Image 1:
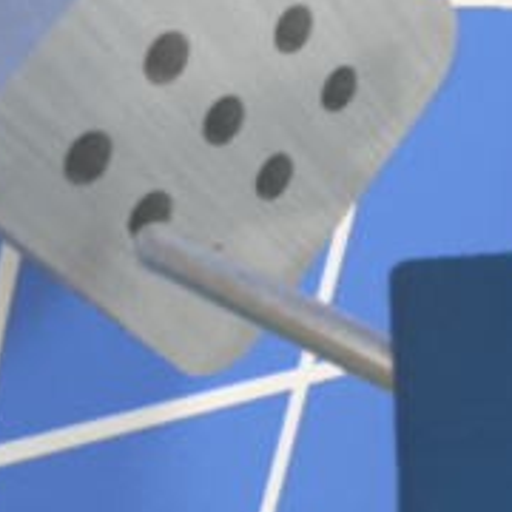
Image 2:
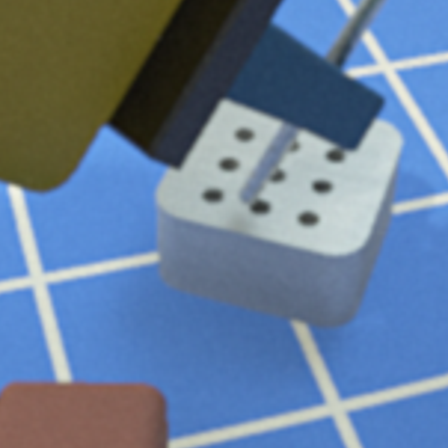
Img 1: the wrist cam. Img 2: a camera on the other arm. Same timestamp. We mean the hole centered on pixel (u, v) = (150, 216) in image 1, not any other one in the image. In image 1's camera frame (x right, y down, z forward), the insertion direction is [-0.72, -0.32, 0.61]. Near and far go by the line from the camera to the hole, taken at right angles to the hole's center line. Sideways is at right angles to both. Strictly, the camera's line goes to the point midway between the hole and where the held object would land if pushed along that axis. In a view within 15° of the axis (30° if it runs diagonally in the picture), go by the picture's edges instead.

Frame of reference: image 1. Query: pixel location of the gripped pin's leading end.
(137, 236)
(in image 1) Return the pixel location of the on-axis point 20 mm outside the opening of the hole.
(309, 317)
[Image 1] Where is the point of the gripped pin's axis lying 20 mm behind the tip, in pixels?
(345, 341)
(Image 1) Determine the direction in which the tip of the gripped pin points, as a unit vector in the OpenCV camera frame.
[-0.89, -0.40, 0.24]
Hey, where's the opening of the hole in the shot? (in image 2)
(260, 207)
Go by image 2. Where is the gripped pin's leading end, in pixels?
(243, 201)
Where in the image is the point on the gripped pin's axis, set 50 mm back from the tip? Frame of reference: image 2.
(357, 25)
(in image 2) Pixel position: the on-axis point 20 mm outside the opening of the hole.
(263, 135)
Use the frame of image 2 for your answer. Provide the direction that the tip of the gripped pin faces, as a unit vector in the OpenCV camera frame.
[-0.44, 0.70, 0.56]
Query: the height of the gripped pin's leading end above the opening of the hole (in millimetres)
2.8 mm
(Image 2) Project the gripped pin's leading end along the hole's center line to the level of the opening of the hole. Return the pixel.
(243, 211)
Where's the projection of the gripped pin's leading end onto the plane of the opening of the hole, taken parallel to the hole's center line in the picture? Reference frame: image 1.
(116, 222)
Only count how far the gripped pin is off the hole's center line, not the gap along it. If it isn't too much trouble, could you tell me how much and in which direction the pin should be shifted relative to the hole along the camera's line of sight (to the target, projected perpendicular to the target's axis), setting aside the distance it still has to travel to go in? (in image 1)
3.2 mm away from the camera
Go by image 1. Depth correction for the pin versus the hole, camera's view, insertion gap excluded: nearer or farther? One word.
farther
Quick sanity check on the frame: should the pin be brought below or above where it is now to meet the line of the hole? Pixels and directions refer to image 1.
Above
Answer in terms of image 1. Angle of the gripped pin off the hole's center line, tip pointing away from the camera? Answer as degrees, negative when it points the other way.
-24
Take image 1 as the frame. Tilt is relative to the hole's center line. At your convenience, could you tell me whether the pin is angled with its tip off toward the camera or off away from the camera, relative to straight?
Toward
